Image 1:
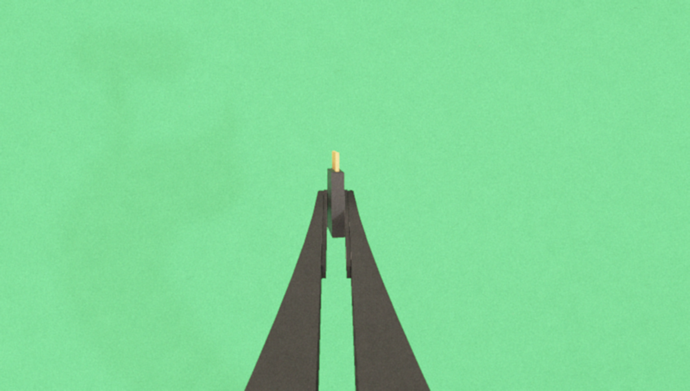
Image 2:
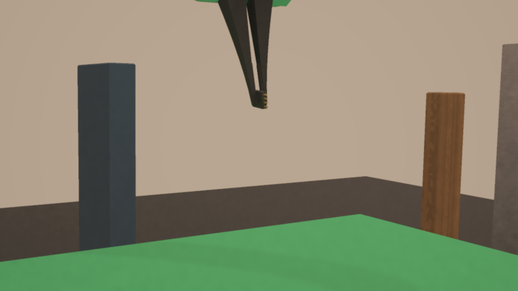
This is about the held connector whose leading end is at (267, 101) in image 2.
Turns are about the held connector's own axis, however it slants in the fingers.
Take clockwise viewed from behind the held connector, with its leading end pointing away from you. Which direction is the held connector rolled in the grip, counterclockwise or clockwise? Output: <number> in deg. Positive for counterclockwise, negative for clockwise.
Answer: -7
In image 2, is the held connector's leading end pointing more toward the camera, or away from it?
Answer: Toward
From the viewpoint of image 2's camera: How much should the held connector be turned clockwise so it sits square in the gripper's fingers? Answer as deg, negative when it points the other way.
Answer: +7
